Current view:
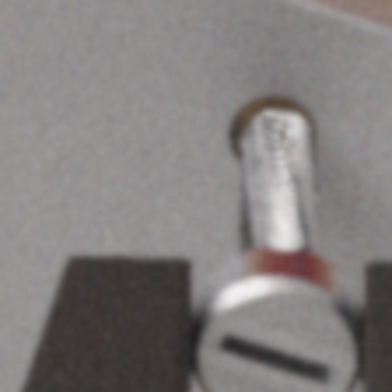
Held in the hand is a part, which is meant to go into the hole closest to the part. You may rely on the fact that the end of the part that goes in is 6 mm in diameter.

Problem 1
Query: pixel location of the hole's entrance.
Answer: x=273, y=136
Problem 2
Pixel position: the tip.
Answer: x=279, y=142
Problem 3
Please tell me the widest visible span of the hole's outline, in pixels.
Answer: 90
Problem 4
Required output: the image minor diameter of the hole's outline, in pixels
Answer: 80
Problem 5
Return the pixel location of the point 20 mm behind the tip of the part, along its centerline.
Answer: x=278, y=270
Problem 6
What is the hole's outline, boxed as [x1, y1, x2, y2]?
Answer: [228, 95, 318, 176]
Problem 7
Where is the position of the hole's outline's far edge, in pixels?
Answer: x=272, y=176
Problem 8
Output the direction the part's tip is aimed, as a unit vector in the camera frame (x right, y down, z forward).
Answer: [0.00, -0.38, 0.92]
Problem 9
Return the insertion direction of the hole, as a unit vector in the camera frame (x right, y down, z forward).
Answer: [0.00, -0.38, 0.92]
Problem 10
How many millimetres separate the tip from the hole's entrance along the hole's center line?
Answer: 1.1 mm
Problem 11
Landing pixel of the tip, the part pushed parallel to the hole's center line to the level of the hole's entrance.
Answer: x=279, y=136
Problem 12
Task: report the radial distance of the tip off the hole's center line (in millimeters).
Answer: 0.5
